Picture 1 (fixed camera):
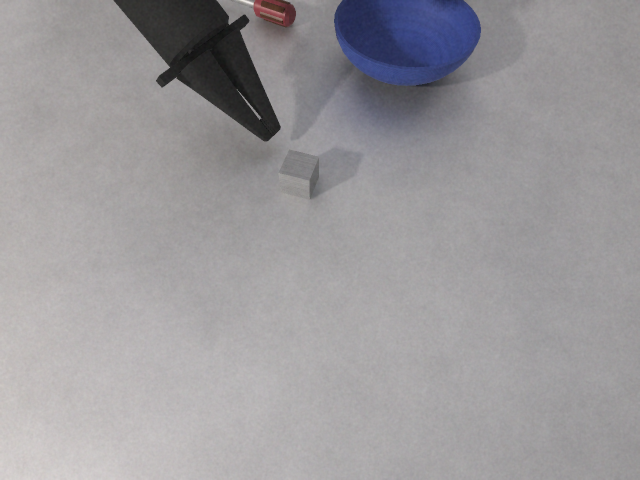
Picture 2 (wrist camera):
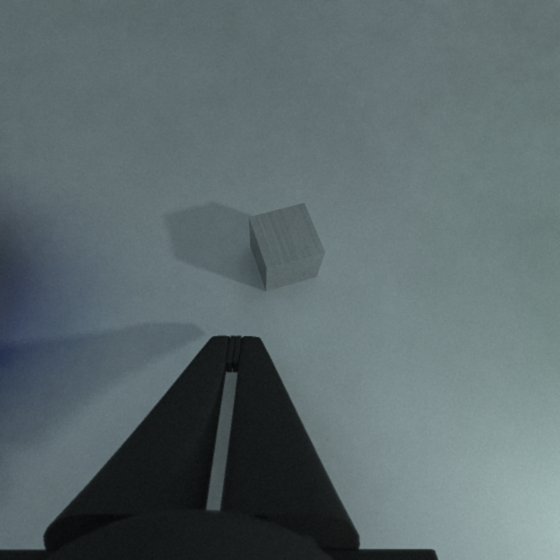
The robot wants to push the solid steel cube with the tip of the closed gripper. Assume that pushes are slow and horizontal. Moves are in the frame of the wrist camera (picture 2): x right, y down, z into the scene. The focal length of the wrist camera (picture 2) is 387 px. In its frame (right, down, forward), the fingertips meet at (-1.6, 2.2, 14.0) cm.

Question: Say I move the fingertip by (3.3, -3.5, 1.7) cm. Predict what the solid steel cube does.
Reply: It slides, and turns counterclockwise by about 20° (seen from above).

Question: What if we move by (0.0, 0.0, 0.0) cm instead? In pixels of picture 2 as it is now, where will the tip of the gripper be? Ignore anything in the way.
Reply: (236, 340)
